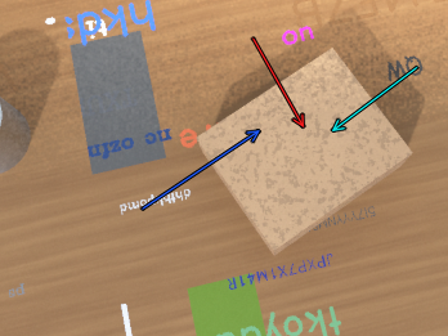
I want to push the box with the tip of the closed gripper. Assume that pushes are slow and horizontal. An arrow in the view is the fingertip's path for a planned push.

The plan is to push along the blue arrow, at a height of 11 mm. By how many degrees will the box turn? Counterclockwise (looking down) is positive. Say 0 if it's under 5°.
-36
